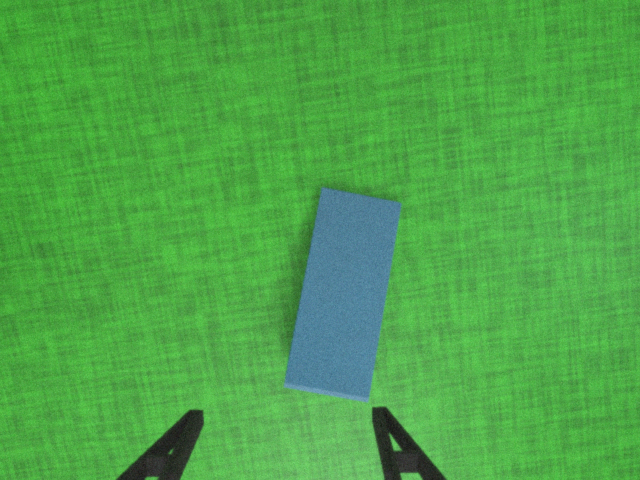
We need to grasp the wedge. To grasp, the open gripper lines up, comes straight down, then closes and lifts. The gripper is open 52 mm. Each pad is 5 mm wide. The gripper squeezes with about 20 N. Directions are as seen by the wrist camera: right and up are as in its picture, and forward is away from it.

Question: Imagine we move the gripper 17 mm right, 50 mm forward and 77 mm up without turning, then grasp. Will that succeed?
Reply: No.
